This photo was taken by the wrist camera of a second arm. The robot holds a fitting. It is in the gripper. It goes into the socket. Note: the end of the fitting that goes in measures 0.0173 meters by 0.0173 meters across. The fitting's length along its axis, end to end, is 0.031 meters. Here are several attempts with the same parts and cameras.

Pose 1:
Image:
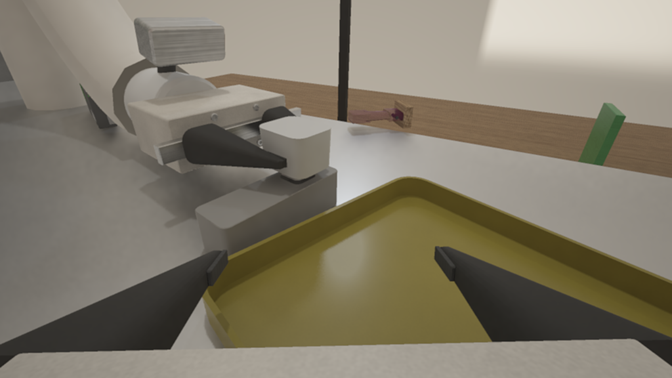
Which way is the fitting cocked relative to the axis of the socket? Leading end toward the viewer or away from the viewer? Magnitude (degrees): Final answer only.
0.0 degrees
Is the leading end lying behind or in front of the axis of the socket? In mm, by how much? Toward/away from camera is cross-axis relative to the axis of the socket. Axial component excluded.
0.0 mm
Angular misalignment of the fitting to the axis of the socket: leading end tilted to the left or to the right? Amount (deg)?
0.0 degrees
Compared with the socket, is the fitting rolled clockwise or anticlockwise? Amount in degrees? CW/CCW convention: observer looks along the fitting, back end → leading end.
0.0 degrees
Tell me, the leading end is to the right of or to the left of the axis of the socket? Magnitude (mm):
0.0 mm
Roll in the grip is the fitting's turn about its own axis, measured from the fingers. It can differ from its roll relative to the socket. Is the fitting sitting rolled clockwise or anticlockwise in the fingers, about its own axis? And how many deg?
0.0 degrees
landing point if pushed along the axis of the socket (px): (297, 176)
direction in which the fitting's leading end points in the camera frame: [-0.02, 0.87, 0.49]

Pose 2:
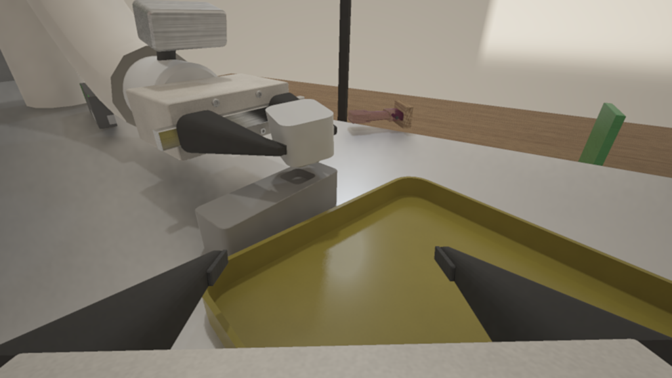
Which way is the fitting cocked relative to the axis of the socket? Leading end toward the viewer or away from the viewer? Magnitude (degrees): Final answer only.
4.3 degrees away
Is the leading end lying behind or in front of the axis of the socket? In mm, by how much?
1.9 mm in front
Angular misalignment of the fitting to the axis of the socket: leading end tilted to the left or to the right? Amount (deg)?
4.7 degrees right
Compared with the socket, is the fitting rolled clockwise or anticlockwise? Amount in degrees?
23.9 degrees clockwise
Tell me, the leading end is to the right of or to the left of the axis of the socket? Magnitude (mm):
4.6 mm right
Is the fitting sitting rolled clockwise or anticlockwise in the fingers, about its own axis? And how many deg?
23.9 degrees clockwise
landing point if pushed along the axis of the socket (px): (305, 177)
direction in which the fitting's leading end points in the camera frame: [0.05, 0.82, 0.56]

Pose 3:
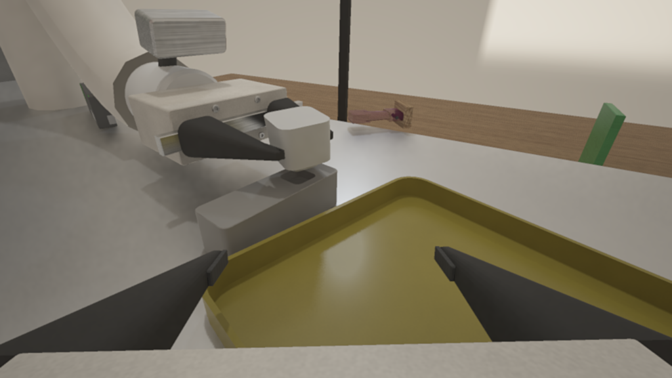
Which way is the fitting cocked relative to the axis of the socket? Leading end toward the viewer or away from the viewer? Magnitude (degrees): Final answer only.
1.3 degrees away
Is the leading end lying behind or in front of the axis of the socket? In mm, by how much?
1.2 mm behind
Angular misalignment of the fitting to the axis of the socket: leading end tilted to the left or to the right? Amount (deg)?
3.9 degrees right
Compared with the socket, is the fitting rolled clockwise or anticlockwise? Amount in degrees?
22.4 degrees clockwise
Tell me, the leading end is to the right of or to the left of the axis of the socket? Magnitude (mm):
2.7 mm right
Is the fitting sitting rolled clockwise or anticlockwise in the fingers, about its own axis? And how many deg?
22.5 degrees clockwise
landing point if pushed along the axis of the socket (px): (301, 175)
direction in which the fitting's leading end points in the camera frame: [0.04, 0.85, 0.52]

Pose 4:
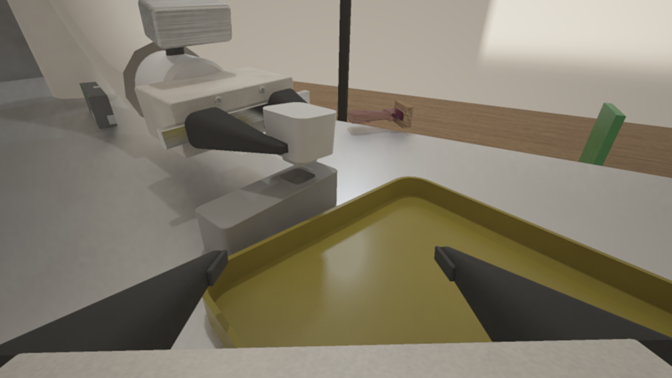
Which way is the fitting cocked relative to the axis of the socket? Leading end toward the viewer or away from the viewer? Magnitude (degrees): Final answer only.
2.9 degrees toward
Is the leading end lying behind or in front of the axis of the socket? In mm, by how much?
2.5 mm in front
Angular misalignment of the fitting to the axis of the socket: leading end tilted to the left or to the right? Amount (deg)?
1.8 degrees left
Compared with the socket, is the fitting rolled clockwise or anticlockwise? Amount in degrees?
3.6 degrees clockwise
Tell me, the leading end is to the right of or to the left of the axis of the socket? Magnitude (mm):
1.9 mm right
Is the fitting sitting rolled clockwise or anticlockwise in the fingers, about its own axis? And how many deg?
0.1 degrees anticlockwise
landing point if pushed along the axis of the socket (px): (300, 177)
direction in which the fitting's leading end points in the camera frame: [-0.04, 0.89, 0.45]

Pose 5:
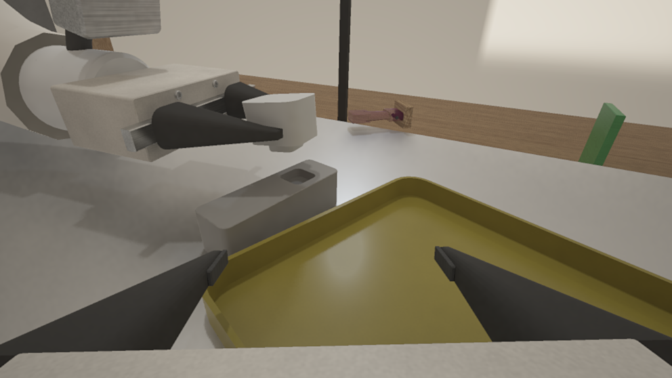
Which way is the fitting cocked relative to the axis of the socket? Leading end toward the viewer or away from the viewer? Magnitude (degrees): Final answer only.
5.7 degrees toward
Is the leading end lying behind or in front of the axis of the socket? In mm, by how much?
5.3 mm behind
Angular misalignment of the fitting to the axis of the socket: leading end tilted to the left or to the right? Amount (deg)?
5.2 degrees right
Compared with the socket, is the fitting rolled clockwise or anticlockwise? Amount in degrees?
16.0 degrees anticlockwise
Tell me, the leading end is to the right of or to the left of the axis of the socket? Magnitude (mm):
5.8 mm left
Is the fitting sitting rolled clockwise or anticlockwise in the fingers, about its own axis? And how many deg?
4.6 degrees clockwise
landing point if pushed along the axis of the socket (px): (288, 172)
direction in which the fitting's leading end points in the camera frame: [0.08, 0.91, 0.42]

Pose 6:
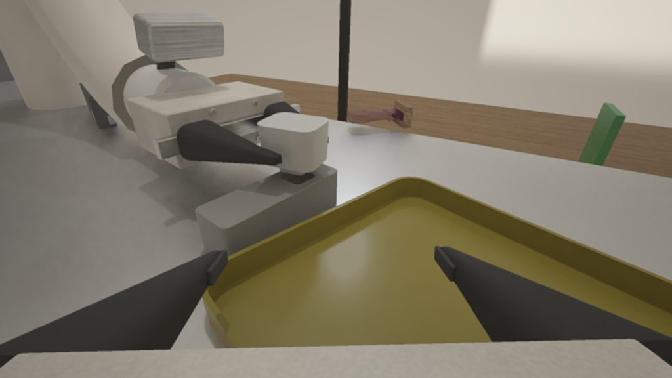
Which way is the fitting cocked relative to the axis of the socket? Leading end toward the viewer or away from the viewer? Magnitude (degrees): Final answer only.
0.0 degrees
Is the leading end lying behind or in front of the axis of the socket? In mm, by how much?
2.3 mm behind
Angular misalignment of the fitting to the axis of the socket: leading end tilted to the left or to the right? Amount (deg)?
0.0 degrees
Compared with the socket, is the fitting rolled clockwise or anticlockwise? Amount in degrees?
17.7 degrees anticlockwise
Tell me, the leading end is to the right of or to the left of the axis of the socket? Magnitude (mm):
0.7 mm left
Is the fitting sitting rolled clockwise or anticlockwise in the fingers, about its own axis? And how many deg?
17.7 degrees anticlockwise
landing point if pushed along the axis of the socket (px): (296, 174)
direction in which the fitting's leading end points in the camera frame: [-0.02, 0.87, 0.49]

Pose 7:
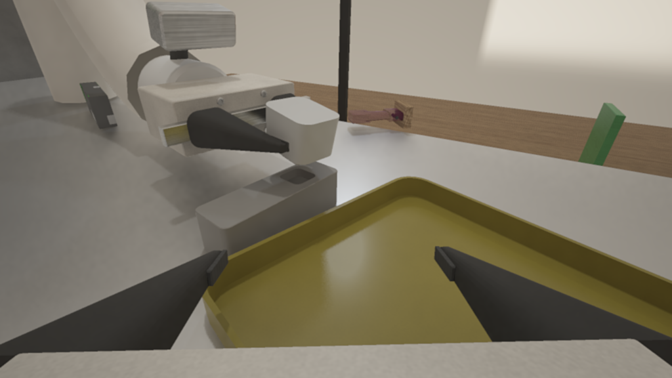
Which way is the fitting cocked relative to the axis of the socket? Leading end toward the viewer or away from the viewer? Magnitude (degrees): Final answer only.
5.9 degrees away
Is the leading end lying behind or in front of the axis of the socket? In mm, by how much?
1.4 mm behind
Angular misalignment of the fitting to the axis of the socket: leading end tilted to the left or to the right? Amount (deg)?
6.9 degrees left
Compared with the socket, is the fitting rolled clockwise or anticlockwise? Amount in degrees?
3.7 degrees clockwise
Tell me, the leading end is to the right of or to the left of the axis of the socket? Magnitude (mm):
1.0 mm right
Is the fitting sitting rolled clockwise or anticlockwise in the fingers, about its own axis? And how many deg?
0.1 degrees clockwise
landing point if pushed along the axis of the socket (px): (299, 175)
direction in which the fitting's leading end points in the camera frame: [-0.15, 0.81, 0.56]

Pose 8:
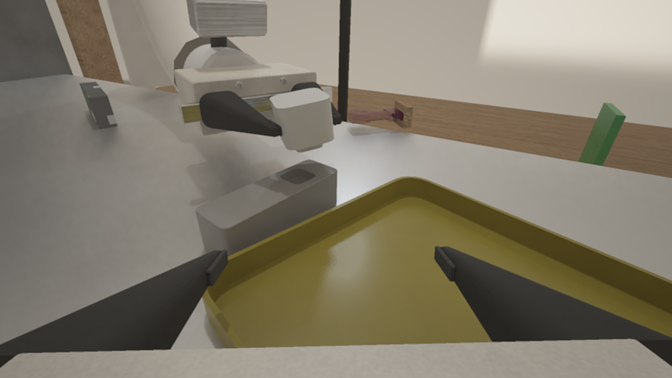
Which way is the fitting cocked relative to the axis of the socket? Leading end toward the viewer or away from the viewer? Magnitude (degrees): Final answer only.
0.0 degrees
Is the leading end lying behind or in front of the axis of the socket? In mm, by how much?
6.3 mm behind
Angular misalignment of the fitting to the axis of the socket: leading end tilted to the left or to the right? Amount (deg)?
8.7 degrees right
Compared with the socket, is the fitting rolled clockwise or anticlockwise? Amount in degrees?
32.6 degrees clockwise
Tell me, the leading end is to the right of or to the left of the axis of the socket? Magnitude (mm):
7.1 mm right
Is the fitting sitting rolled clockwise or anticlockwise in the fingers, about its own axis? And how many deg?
17.2 degrees clockwise
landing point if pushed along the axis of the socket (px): (308, 171)
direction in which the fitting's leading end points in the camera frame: [0.13, 0.85, 0.50]
